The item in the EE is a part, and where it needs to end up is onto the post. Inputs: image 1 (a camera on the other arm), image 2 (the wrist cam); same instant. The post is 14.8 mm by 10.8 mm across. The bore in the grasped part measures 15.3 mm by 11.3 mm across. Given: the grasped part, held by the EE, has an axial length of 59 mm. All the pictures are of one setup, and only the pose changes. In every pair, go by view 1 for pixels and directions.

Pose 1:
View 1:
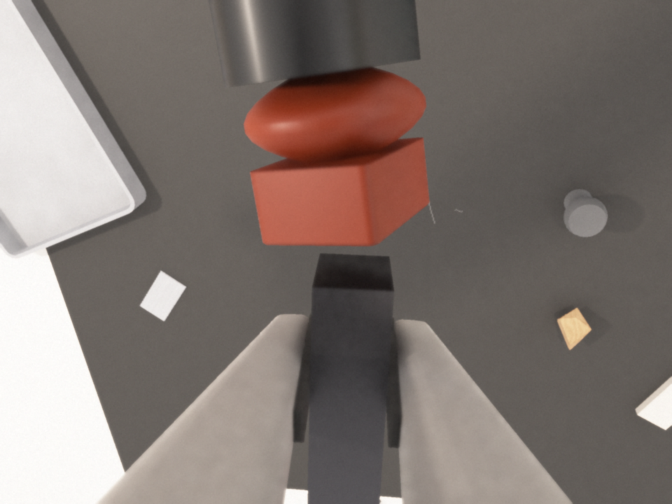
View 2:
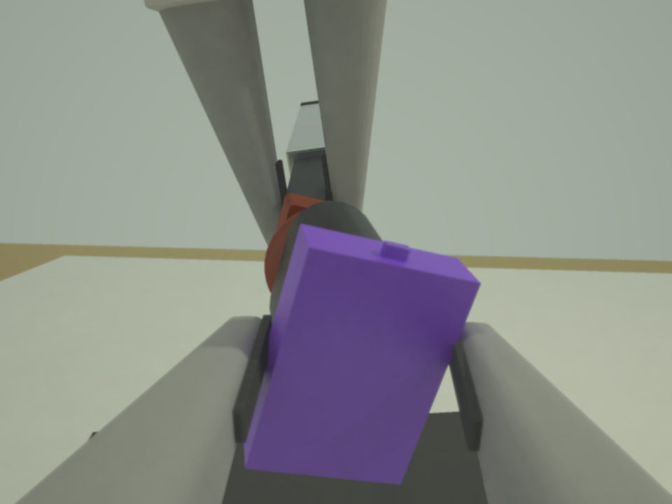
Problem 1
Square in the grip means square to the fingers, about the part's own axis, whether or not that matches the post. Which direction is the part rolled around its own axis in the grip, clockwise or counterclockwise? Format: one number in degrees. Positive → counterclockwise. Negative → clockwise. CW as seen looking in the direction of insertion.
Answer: -16
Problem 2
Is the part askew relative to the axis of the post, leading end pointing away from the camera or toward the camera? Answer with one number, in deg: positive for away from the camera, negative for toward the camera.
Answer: 0
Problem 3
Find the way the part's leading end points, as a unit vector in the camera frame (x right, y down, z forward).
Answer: [0.14, 0.95, 0.29]

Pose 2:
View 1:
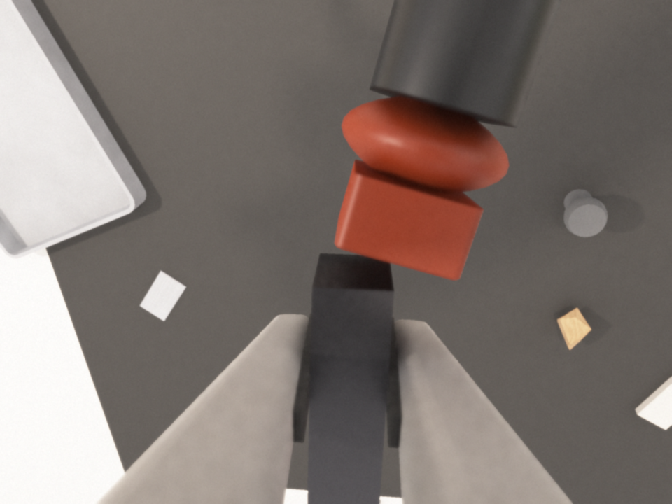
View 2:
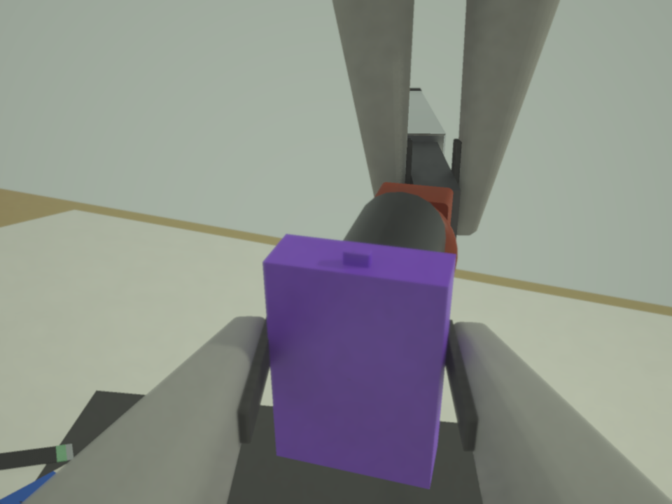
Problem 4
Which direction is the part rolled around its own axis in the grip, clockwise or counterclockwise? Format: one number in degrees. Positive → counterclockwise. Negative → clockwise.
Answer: 0
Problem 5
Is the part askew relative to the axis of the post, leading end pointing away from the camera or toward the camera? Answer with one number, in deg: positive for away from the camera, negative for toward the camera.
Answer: -4
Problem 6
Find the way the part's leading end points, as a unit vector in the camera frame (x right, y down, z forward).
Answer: [-0.27, 0.93, 0.24]

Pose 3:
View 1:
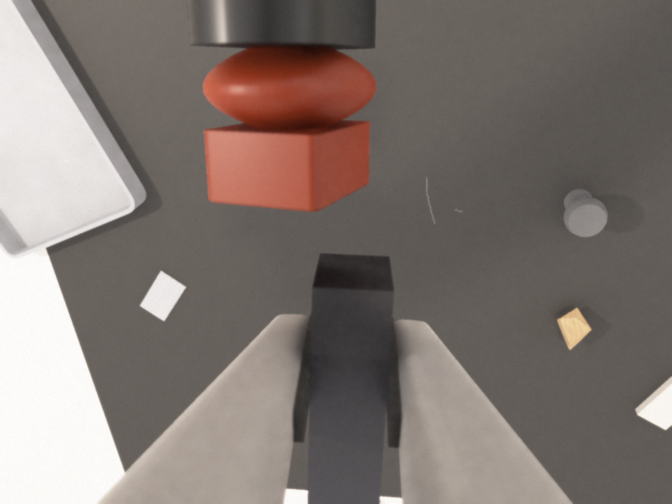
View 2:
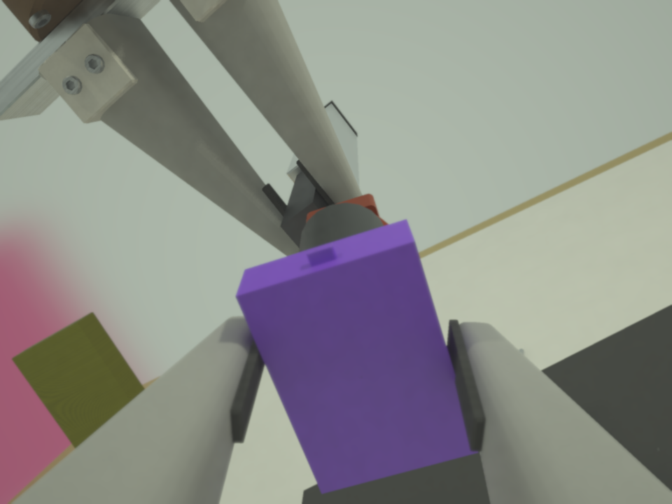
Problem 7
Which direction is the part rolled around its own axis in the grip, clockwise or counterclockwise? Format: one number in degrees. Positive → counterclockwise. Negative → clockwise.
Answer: +19
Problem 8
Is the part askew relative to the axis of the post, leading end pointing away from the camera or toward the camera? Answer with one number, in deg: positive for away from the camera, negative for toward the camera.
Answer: 0
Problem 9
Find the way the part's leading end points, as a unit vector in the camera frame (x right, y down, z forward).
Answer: [0.00, 0.95, 0.30]

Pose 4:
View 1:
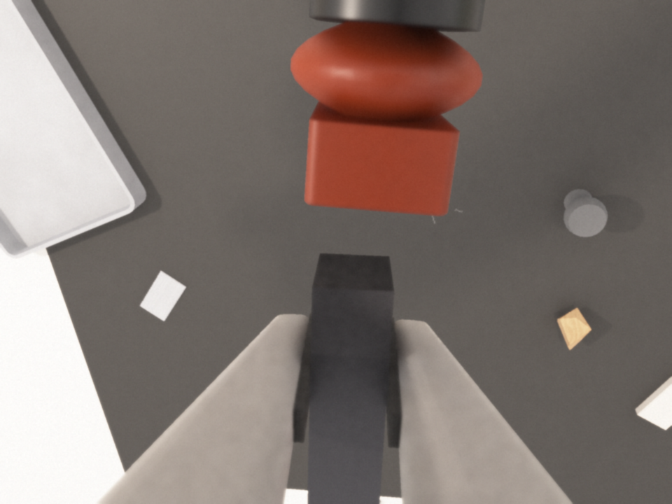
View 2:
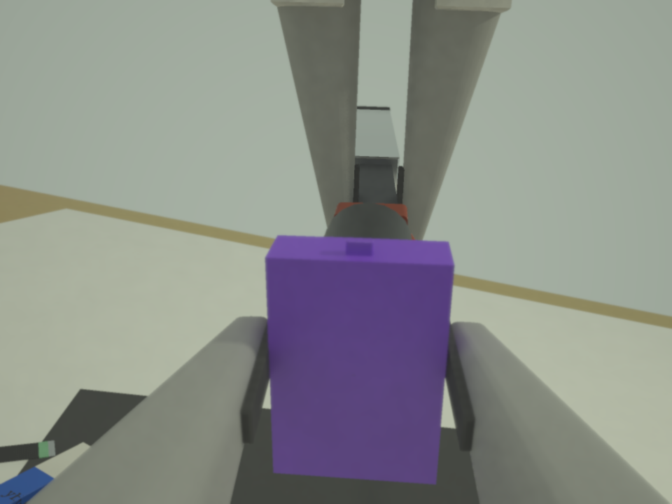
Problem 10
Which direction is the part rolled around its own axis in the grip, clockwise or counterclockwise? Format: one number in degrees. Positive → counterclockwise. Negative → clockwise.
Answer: 0
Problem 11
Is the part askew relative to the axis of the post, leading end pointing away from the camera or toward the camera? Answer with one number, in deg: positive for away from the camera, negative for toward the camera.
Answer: +2
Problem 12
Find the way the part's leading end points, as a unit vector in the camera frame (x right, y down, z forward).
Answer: [-0.08, 0.93, 0.35]

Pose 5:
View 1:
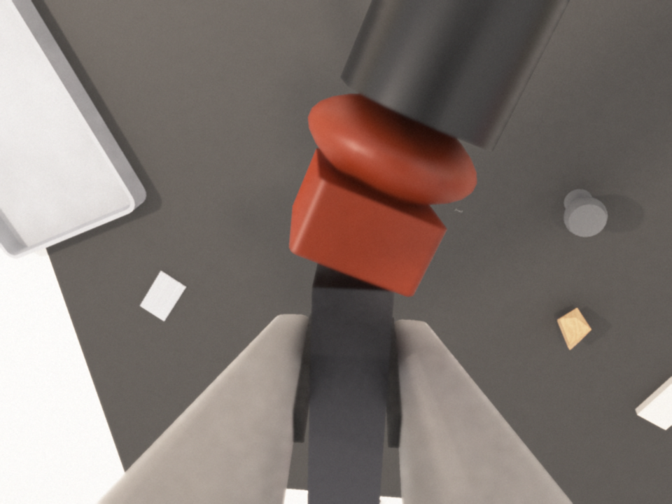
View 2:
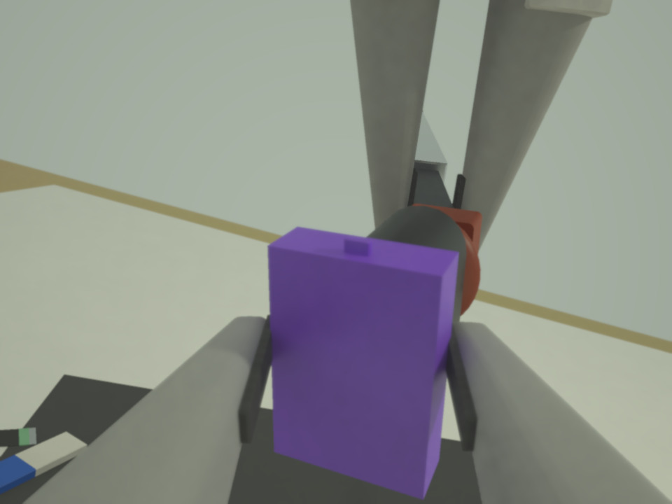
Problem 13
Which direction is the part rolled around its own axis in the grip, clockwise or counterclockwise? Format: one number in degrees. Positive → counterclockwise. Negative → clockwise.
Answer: 0
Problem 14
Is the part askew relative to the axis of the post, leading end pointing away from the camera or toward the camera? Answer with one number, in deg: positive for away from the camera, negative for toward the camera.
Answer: 0
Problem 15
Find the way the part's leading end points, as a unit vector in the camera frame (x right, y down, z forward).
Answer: [-0.39, 0.87, 0.30]
